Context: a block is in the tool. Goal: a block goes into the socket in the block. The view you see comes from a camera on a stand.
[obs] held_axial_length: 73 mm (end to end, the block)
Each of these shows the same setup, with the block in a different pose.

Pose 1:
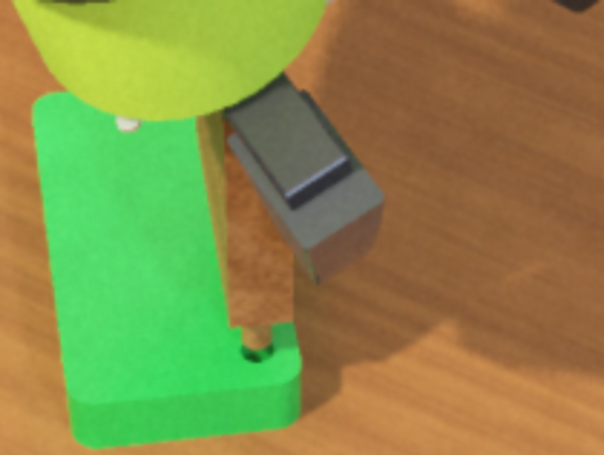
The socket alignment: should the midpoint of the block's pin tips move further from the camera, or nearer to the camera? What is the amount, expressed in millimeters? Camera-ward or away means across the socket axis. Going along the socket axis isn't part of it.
0 mm
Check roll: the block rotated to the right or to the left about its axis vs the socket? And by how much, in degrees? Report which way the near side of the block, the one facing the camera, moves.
0 degrees
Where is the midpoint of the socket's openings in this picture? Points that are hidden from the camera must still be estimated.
(244, 281)
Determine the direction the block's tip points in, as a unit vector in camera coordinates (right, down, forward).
[0.00, 0.58, 0.82]

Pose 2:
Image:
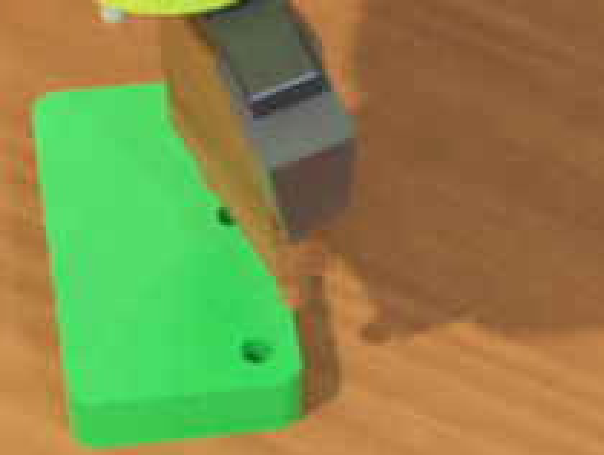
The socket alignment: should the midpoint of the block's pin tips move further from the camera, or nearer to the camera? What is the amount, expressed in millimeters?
nearer, 1 mm
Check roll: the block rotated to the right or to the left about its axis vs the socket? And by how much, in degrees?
right, 17 degrees
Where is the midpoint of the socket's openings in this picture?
(244, 281)
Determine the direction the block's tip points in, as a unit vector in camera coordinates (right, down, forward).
[0.05, 0.61, 0.79]

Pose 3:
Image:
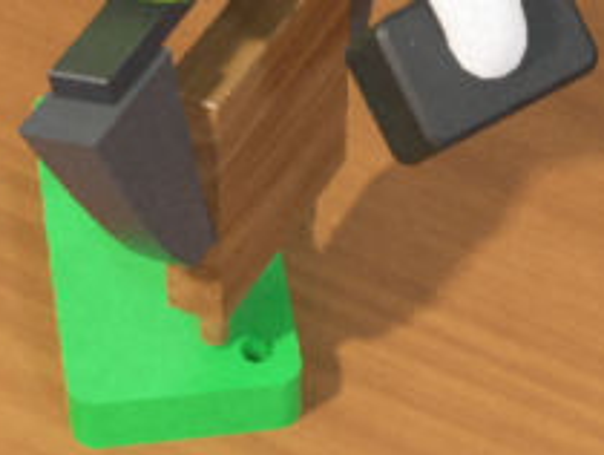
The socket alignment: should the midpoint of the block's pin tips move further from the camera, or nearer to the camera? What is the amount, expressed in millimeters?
0 mm
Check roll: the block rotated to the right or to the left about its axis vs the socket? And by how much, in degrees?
left, 35 degrees
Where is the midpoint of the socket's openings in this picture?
(244, 281)
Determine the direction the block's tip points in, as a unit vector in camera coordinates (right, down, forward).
[-0.01, 0.61, 0.79]

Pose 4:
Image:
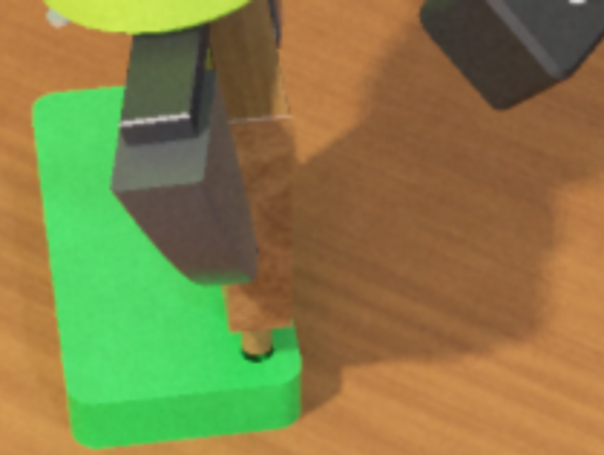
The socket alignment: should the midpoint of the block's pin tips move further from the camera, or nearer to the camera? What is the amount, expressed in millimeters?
0 mm
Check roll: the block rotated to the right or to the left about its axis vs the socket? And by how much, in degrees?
0 degrees
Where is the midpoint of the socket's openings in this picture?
(244, 281)
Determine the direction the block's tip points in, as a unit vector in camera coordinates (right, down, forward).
[0.00, 0.58, 0.82]

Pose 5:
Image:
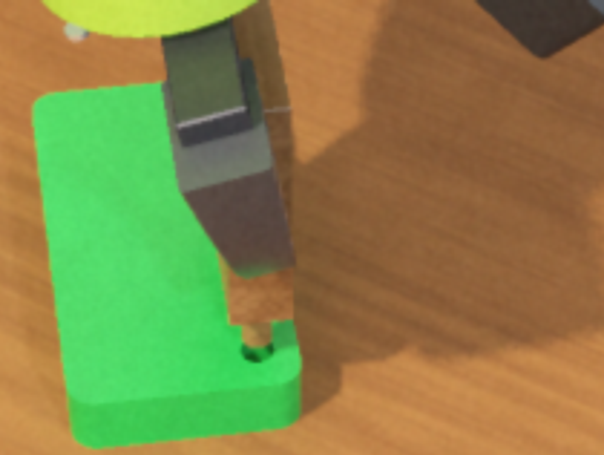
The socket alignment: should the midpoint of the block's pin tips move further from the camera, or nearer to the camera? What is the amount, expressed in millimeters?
0 mm
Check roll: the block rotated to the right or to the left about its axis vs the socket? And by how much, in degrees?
0 degrees
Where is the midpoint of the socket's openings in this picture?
(244, 281)
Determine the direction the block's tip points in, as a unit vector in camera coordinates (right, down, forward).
[0.00, 0.58, 0.82]

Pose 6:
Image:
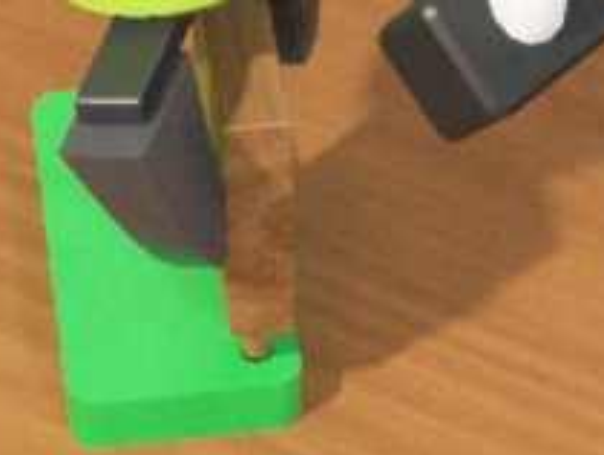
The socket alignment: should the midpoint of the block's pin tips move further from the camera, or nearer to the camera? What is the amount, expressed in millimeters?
0 mm
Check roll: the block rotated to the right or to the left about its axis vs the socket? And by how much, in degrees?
0 degrees
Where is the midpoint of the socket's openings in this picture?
(244, 281)
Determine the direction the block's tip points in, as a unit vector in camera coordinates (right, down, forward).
[0.00, 0.57, 0.82]

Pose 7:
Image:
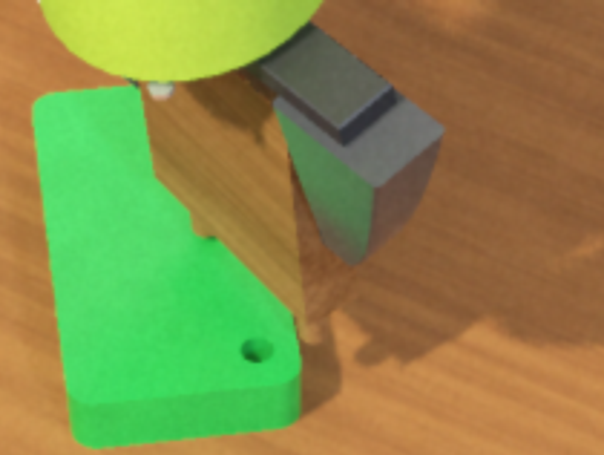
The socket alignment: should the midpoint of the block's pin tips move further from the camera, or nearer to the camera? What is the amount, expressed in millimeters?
further, 3 mm
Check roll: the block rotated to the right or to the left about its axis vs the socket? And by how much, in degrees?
right, 27 degrees
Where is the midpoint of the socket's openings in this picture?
(244, 281)
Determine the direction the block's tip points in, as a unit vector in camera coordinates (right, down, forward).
[0.07, 0.58, 0.81]

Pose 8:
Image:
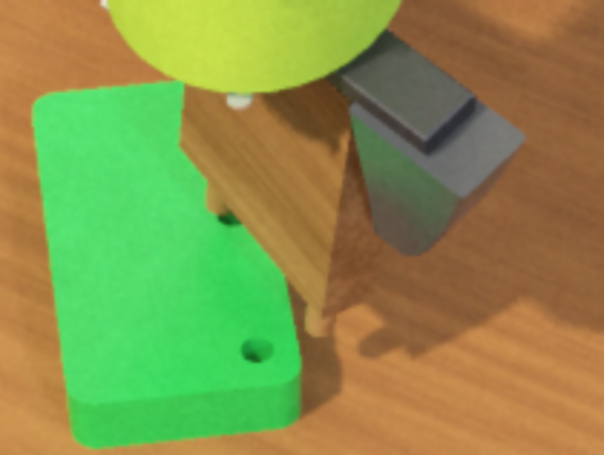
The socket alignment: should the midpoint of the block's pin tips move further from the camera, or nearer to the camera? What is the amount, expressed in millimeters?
nearer, 1 mm
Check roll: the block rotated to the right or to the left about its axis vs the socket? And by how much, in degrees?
right, 24 degrees
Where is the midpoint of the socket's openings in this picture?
(244, 281)
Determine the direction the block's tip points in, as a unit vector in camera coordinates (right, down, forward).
[-0.10, 0.58, 0.81]
